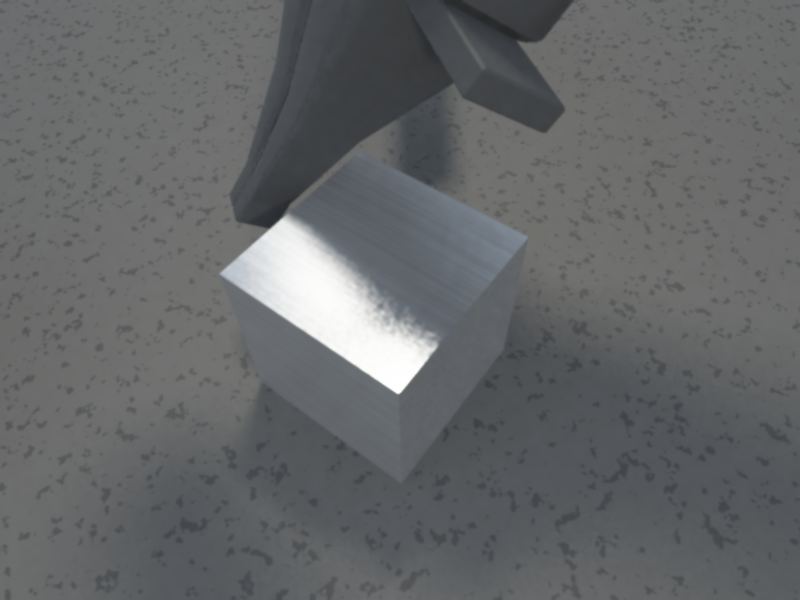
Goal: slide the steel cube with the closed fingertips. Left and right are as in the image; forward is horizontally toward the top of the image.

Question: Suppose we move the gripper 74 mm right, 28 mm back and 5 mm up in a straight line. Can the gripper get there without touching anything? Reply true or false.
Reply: false
